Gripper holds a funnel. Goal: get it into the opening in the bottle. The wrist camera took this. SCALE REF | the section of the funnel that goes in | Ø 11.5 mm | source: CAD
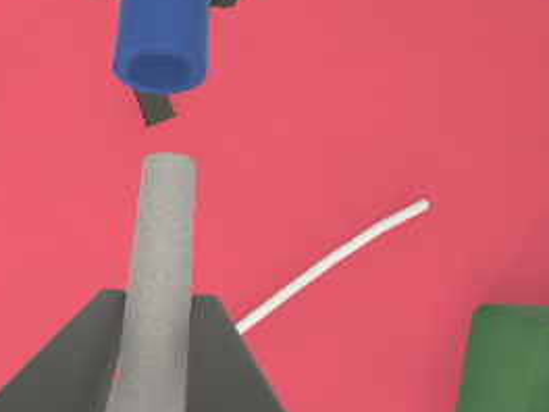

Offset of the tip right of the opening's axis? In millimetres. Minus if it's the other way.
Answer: 3.0
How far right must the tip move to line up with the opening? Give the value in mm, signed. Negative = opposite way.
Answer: -3.0
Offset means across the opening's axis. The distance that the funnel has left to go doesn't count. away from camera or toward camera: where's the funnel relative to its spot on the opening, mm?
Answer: toward camera, 1.5 mm
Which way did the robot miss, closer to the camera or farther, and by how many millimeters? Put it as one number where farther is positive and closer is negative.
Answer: -1.5 mm
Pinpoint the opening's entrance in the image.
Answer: (159, 72)
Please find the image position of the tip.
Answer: (169, 162)
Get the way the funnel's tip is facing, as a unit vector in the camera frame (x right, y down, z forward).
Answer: [0.08, -0.97, 0.23]
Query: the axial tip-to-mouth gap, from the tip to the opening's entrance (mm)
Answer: 19.4 mm
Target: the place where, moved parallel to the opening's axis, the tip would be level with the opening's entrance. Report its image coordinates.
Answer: (175, 69)
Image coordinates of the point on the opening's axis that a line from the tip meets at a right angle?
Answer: (152, 165)
